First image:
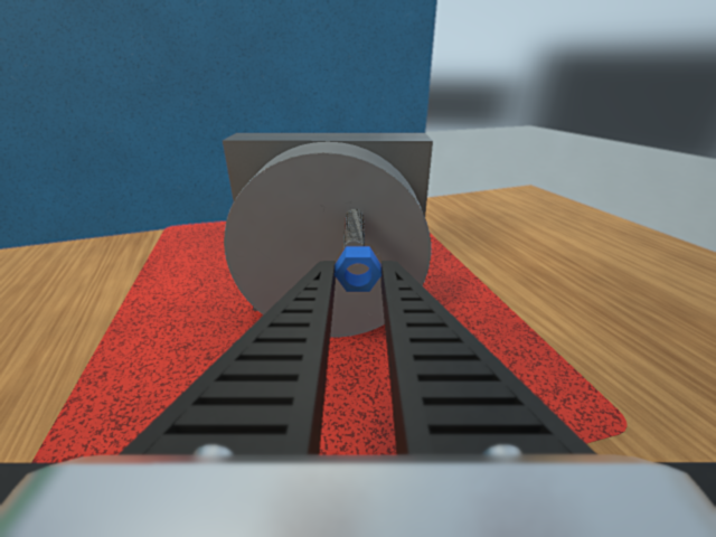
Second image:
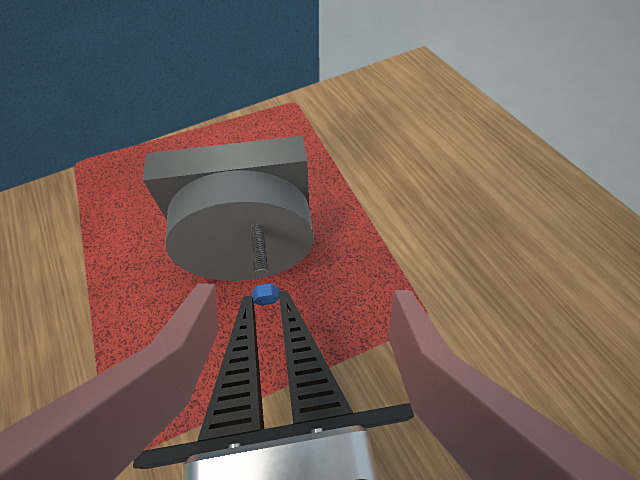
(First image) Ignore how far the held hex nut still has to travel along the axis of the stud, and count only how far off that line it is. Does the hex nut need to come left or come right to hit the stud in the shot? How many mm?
Left, 1.5 mm

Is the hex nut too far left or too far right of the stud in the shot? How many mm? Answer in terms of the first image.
Right, 1.5 mm
